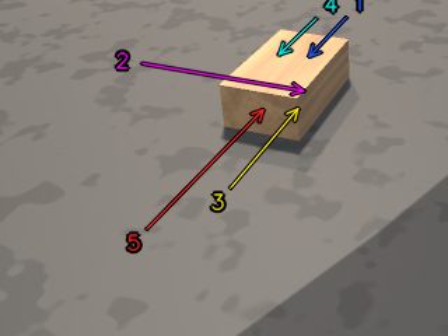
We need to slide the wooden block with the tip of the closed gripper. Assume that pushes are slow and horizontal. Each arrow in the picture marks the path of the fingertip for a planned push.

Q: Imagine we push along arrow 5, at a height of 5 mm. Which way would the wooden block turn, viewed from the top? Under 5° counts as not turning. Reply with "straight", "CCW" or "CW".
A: straight
